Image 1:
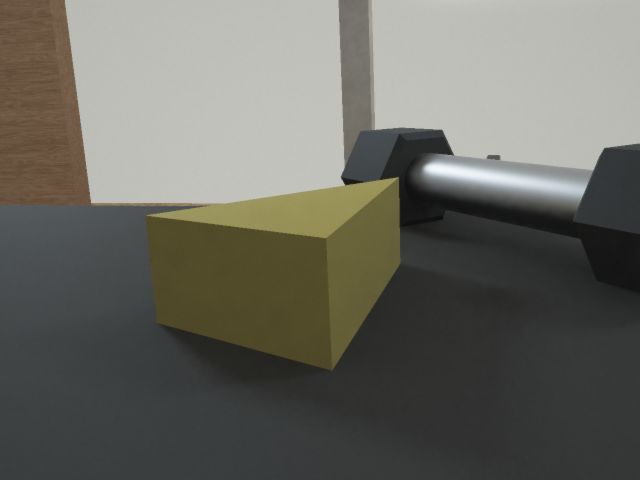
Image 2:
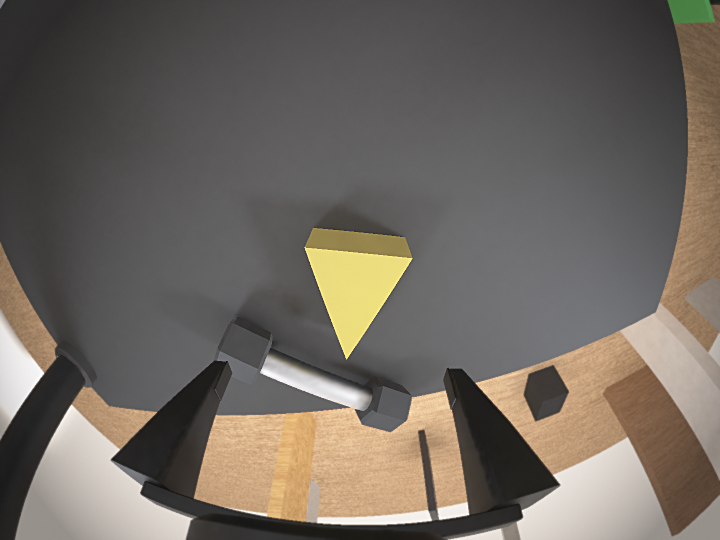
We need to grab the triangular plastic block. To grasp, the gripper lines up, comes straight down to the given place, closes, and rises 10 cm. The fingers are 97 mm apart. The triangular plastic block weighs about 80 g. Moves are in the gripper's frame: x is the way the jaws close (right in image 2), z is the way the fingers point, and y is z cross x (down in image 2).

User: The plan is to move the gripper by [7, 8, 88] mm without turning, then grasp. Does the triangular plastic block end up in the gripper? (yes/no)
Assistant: yes

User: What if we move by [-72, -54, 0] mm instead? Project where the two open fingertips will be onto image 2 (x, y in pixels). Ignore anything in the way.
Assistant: [84, 262] and [259, 263]

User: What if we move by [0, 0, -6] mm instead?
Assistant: [225, 377] and [447, 385]
